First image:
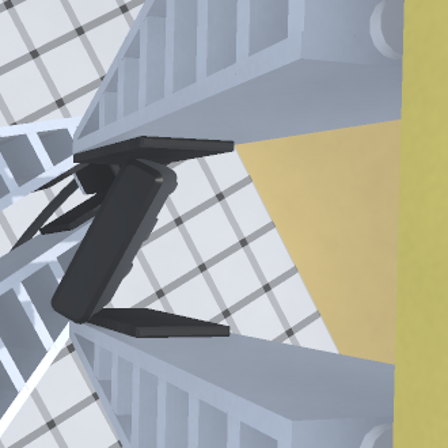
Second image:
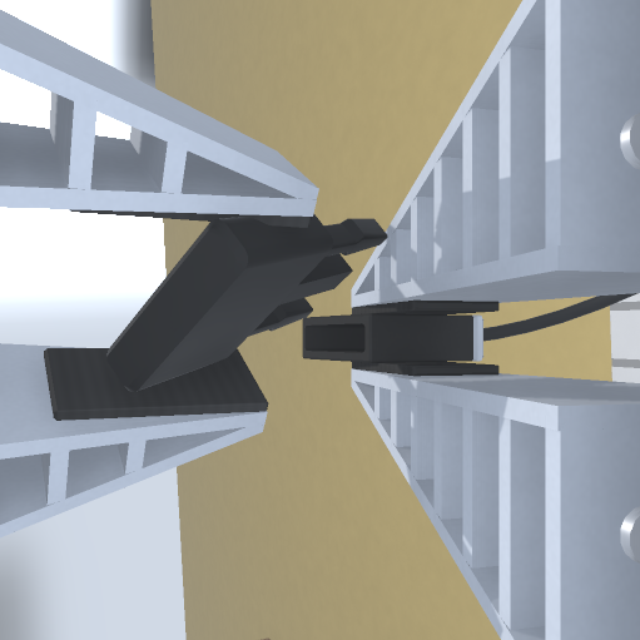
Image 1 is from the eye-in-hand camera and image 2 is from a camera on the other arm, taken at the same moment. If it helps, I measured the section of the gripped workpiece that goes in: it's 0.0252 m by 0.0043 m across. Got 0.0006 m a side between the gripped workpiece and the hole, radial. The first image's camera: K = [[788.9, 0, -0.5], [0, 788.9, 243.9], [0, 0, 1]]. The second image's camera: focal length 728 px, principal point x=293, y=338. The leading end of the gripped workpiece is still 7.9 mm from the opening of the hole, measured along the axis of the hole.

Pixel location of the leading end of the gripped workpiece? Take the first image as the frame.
x=144, y=224
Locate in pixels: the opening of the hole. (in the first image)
x=167, y=142
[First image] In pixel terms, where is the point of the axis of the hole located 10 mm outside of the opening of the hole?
x=188, y=137
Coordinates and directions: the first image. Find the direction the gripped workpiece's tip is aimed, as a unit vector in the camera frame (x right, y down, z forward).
[0.33, -0.10, 0.94]
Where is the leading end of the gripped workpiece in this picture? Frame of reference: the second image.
x=337, y=270
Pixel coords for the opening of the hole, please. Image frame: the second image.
x=332, y=338
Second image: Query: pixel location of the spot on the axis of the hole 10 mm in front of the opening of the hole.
x=287, y=338
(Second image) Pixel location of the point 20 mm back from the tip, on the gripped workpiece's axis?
x=273, y=286
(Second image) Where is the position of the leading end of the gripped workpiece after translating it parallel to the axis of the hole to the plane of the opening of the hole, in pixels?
x=376, y=271
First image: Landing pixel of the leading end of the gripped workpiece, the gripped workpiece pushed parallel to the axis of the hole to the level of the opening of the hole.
x=129, y=224
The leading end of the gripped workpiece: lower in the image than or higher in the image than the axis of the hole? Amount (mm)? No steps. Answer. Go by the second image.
higher, 13 mm
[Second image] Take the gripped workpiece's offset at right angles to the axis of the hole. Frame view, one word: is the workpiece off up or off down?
up
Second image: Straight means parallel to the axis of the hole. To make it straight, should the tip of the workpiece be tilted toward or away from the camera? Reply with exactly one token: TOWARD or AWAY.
TOWARD
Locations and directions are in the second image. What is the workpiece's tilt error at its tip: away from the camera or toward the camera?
The tip is off by 33° away from the camera.
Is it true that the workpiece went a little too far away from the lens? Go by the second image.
No
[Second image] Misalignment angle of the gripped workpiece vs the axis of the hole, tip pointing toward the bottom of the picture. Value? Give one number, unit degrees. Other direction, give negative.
-10
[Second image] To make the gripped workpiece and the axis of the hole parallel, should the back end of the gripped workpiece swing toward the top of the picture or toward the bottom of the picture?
up
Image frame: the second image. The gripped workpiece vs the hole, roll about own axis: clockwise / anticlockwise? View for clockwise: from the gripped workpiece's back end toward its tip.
anticlockwise
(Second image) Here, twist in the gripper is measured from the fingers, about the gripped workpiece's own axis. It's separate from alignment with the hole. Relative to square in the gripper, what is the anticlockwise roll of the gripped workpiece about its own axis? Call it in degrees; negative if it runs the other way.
-28
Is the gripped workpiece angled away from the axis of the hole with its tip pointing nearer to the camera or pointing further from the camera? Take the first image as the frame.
further
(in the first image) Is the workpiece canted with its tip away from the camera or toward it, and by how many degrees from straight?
Tip away from the camera, 34°
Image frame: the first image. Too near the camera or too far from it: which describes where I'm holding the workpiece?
Too near the camera.
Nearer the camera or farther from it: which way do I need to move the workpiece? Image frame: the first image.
Farther from it.
